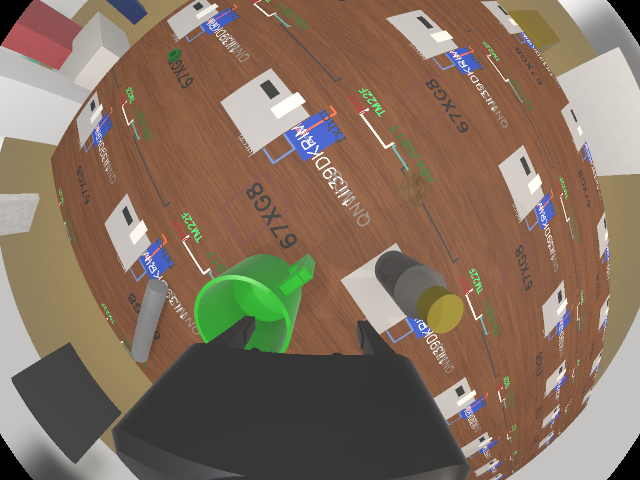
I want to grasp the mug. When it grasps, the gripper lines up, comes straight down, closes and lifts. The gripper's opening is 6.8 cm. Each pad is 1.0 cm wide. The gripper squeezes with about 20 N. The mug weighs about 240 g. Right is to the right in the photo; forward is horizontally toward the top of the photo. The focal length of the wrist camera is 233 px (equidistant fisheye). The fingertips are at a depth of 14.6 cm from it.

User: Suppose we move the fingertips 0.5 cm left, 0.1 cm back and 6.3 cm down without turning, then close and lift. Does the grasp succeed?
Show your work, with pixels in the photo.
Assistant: Open fingertips: [269, 292] and [342, 295]
Their height above the table: 5.0 cm
Way in: clear.
The fingers overlap it by 4.1 cm from their tips.
Width at the pads: 0.4 cm
Once gripped, the pads press on it about 5° from head-on.
Weight: about 240 g
Center of mass: [260, 298], 3.5 cm horizontally from the middle of where it's gripped
The pads can hold that.
Answer: Yes.

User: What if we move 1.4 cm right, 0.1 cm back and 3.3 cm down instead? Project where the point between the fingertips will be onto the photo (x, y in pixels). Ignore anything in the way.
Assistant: [325, 308]

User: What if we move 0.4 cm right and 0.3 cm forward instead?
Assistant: [311, 322]
